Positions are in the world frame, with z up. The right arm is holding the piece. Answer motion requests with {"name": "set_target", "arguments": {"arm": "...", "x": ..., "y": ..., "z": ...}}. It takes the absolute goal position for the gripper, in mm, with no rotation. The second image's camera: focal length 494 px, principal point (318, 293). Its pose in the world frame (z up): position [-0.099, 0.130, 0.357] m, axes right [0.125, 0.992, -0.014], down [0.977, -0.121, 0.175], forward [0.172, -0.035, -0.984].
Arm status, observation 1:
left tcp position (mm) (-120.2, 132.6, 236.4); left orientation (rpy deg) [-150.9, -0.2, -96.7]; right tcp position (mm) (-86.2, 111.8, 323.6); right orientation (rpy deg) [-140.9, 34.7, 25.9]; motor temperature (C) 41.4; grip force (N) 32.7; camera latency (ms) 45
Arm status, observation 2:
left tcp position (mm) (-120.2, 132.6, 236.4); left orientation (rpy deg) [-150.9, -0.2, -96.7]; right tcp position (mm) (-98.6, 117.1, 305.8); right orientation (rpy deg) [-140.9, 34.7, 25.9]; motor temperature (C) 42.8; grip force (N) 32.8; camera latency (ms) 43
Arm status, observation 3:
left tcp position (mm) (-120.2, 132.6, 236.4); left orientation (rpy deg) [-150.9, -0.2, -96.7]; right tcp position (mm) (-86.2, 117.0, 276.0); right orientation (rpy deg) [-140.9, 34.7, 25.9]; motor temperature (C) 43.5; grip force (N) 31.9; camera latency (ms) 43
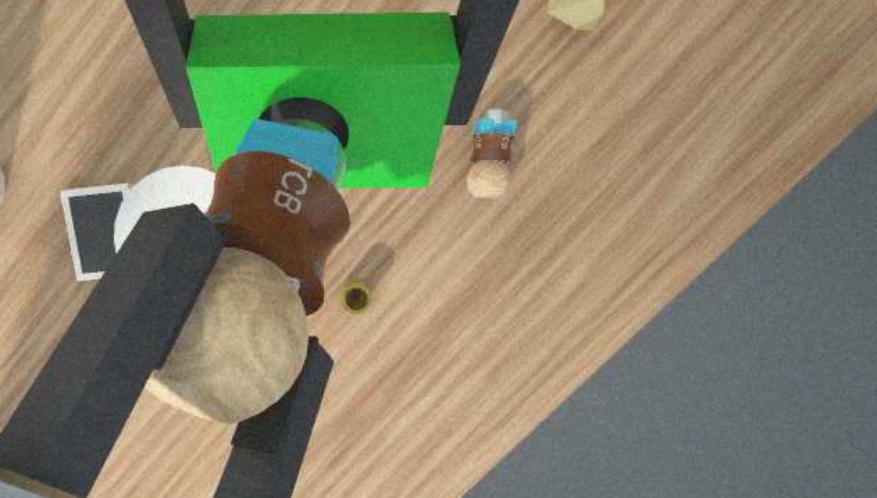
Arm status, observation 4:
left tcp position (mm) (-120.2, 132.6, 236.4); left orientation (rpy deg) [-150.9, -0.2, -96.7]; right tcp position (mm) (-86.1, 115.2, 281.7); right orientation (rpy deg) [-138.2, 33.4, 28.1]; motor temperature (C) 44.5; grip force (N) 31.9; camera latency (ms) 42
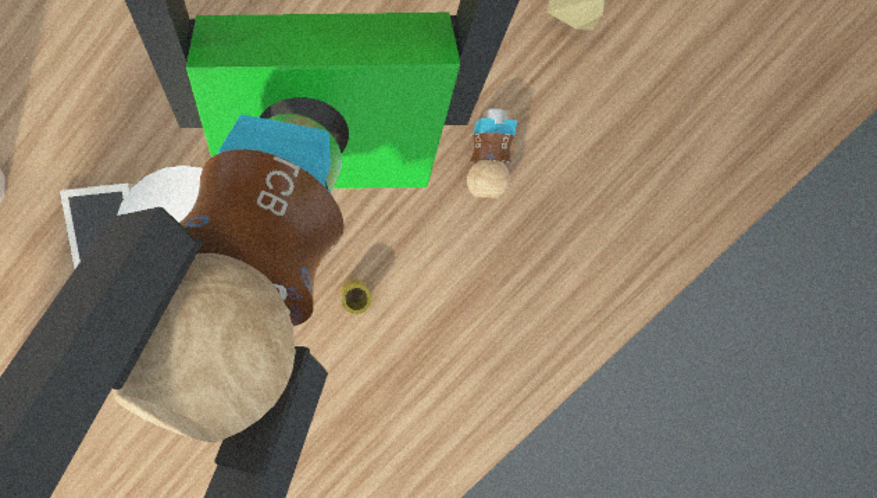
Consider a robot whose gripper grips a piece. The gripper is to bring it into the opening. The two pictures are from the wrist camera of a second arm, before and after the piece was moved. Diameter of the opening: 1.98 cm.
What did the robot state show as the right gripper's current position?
(-86.1, 115.2, 281.7)

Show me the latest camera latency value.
42 ms

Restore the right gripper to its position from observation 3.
{"name": "set_target", "arguments": {"arm": "right", "x": -86.2, "y": 117.0, "z": 276.0}}
